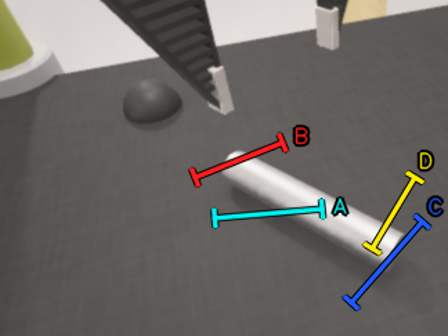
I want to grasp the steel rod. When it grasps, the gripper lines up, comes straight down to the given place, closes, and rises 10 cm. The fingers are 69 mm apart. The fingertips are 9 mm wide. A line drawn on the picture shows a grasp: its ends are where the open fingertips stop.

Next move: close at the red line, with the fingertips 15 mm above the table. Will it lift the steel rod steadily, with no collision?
No.
